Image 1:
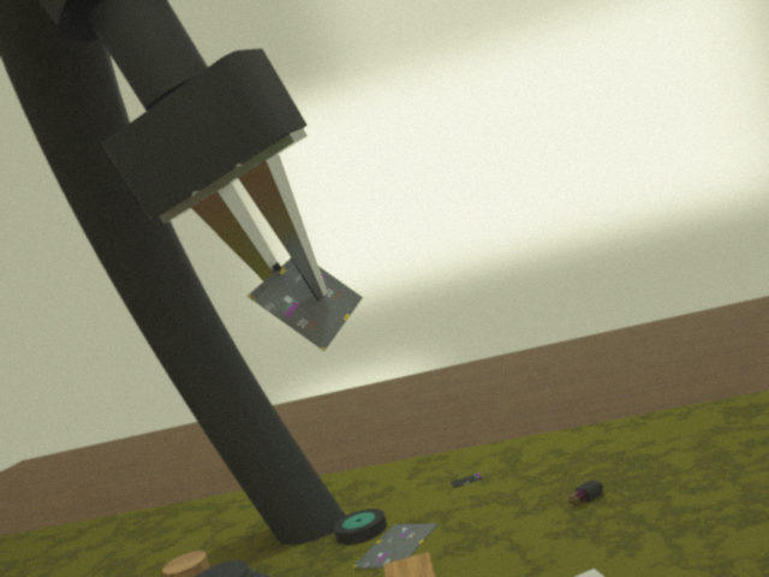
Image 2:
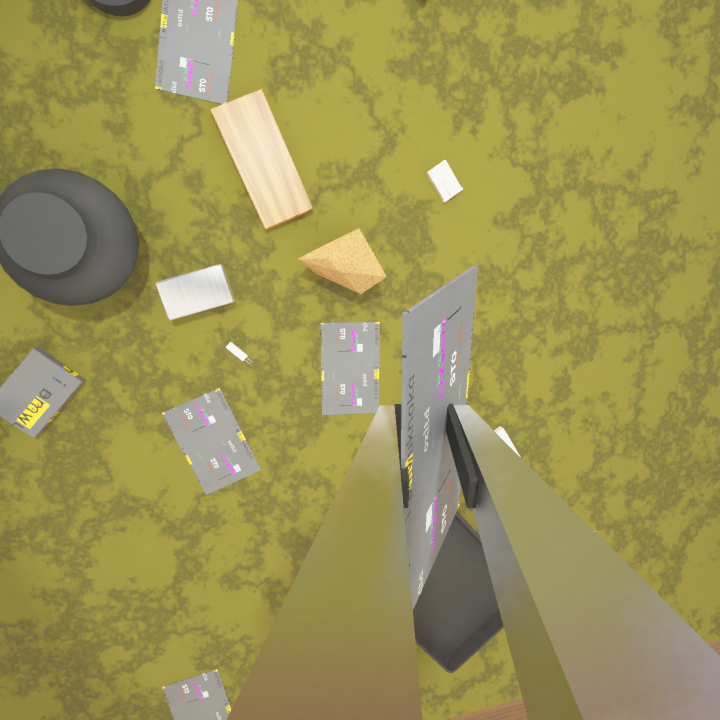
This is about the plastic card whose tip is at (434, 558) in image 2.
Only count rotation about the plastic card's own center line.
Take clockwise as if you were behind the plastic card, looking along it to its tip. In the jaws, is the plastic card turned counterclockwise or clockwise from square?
Clockwise
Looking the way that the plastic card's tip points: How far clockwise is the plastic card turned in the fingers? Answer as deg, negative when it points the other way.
25
